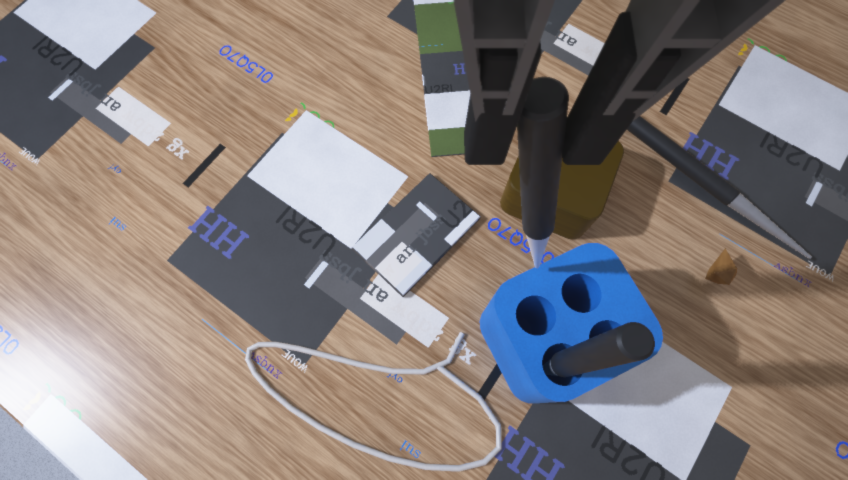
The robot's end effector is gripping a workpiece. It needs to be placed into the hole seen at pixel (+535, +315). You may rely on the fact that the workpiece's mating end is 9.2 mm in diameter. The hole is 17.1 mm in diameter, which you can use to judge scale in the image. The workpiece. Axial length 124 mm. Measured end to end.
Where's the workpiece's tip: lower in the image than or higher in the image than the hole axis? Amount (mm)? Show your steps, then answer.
Tip at [537, 266], hole at [535, 315]
Gap along the axis ≈ 6.5 mm
Pushed straight in, it lands at [533, 270]
Its miss has a component of 45.1 px toward the top of the picture
Scale that way ≈ 2.3 px/mm
Offset = 45.1 / 2.3 = 19.6 mm
So: higher, 19.6 mm
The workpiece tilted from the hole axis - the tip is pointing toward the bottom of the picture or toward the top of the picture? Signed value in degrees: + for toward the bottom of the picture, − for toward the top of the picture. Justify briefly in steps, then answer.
Tip at [537, 266]
50 mm back along its center line: [538, 225]
If it were straight, that would be at [570, 225]
The difference has a component of 1.9 px toward the top of the picture
At about 2.85 px/mm, that's 1.9 / 2.85 = 0.7 mm
Its rear end leans asin(0.7 / 50) = 1° that way, so its tip points toward the bottom of the picture
So: 1
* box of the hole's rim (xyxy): [515, 295, 556, 335]
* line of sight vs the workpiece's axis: 16 degrees
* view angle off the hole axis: 16 degrees
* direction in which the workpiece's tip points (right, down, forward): [0.20, 0.32, 0.92]
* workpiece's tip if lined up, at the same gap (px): [539, 312]
